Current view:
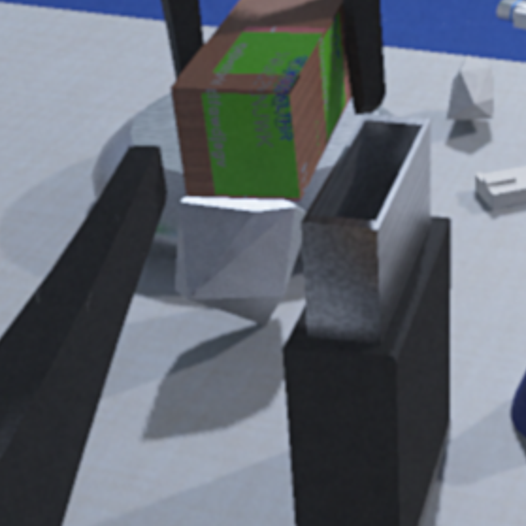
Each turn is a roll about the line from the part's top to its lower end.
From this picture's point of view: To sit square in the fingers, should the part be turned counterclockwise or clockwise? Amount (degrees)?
Counterclockwise, 25°
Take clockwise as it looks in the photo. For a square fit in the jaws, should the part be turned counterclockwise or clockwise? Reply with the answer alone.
Counterclockwise
